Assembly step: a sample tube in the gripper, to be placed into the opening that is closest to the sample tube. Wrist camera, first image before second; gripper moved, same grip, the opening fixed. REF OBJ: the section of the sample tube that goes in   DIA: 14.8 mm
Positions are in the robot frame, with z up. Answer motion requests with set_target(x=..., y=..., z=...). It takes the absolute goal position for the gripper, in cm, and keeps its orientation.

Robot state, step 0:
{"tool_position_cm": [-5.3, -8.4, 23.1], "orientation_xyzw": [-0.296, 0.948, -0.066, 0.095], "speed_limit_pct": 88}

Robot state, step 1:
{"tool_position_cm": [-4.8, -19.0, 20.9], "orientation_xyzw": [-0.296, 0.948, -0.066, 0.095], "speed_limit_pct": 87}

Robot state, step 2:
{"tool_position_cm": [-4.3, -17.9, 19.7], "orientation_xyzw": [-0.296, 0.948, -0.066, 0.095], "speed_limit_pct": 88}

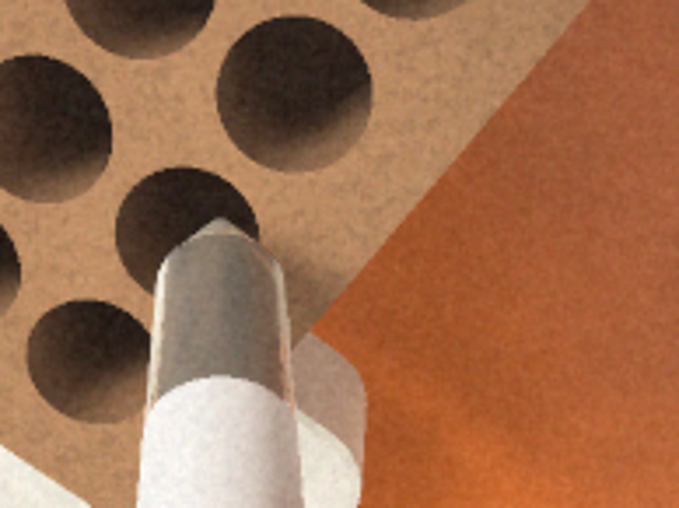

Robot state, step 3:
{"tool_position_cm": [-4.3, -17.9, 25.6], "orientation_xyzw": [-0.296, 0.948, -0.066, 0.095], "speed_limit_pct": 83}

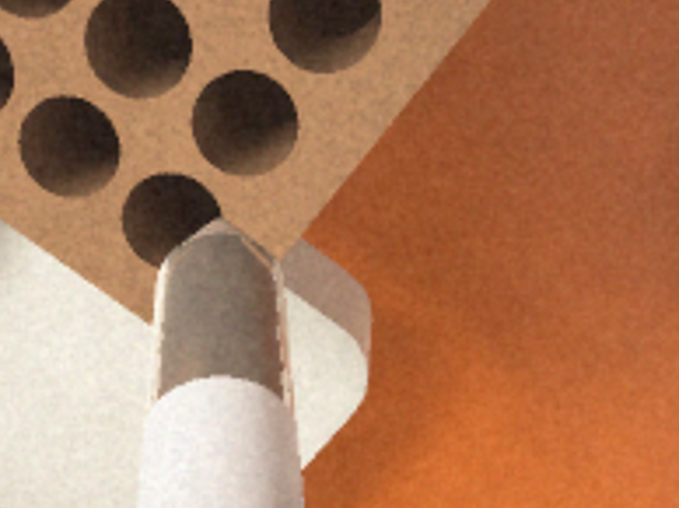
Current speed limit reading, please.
83%

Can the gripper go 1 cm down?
set_target(x=-4.3, y=-17.9, z=24.6)

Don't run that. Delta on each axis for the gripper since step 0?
[1.0, -9.5, 2.5]
